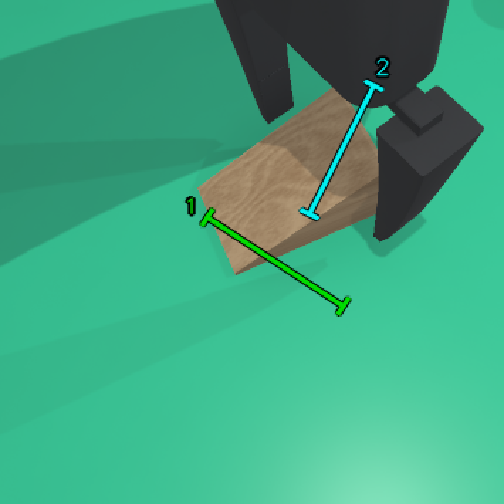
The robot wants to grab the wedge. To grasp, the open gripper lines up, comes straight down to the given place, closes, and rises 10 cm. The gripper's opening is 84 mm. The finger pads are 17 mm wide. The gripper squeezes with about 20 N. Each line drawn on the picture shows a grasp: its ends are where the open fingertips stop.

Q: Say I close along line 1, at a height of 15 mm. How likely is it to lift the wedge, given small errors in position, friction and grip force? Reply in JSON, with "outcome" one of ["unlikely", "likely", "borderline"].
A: {"outcome": "unlikely"}
